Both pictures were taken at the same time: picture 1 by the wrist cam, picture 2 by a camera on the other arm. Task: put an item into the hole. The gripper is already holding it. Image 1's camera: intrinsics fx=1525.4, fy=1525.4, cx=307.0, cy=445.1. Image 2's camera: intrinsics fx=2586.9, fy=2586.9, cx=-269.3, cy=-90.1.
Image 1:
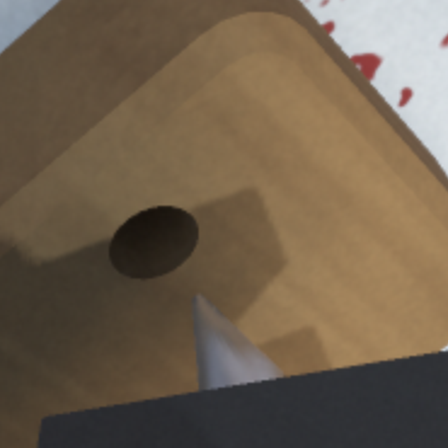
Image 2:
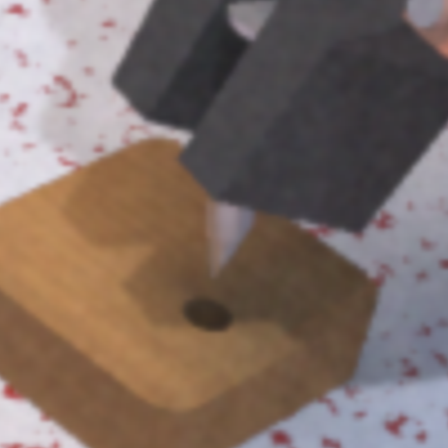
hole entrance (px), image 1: (154, 243)
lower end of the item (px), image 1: (197, 298)
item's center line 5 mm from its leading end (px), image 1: (225, 356)
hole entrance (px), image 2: (207, 314)
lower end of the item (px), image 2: (213, 275)
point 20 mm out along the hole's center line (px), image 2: (245, 177)
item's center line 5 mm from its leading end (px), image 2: (223, 240)
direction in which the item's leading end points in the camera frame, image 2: [-0.12, 0.87, 0.47]
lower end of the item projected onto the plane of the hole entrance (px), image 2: (202, 317)
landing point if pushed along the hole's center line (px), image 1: (165, 234)

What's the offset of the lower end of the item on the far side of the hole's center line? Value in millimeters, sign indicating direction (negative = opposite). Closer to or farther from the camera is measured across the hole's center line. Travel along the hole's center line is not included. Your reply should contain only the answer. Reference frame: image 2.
-0.8

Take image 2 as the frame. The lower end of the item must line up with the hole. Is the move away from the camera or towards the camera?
away
